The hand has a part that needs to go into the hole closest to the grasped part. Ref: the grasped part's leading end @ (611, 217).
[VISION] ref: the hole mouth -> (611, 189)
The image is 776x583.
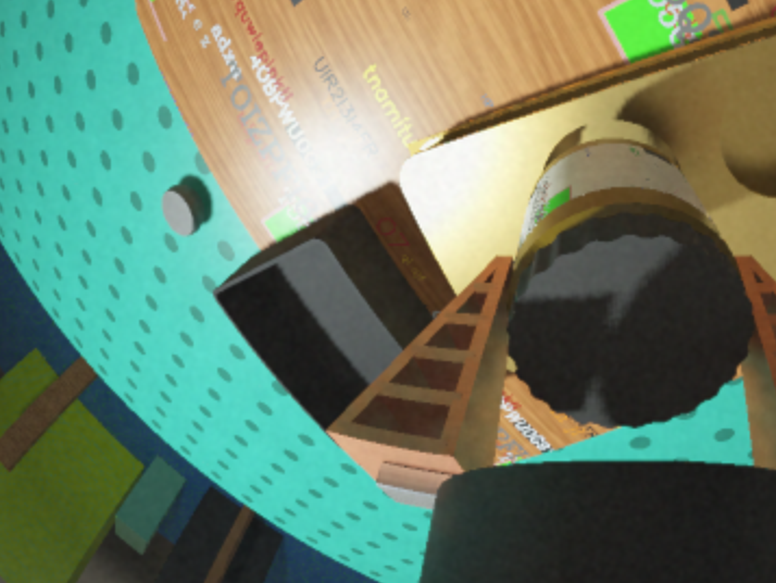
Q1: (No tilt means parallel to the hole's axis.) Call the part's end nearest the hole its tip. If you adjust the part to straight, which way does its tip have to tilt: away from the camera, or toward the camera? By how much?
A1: Toward the camera, 3.5 degrees
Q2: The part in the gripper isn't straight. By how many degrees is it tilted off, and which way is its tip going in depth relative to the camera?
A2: 3.5°, tip away from the camera
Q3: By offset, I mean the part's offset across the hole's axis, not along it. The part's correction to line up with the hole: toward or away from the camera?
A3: Away
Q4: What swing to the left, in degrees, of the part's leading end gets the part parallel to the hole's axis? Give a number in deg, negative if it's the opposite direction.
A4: -5.5
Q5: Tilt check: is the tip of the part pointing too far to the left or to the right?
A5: left
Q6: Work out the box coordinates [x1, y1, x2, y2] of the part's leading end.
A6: [533, 142, 687, 283]
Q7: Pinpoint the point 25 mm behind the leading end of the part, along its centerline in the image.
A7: (616, 248)
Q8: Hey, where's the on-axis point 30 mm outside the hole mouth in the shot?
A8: (609, 220)
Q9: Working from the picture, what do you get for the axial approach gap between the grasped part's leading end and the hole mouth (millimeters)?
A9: 35.2 mm
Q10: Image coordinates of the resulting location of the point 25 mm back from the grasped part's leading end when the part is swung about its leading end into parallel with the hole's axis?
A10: (608, 252)
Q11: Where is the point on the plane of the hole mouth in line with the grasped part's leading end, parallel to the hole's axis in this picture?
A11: (614, 180)
